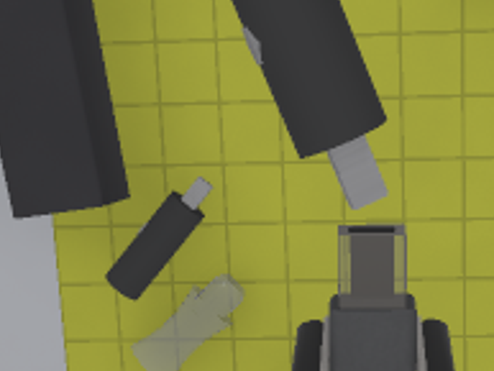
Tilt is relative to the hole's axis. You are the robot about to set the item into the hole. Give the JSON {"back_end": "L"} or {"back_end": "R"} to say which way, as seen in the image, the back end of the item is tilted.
{"back_end": "L"}

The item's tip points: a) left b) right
b

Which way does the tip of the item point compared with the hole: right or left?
Right
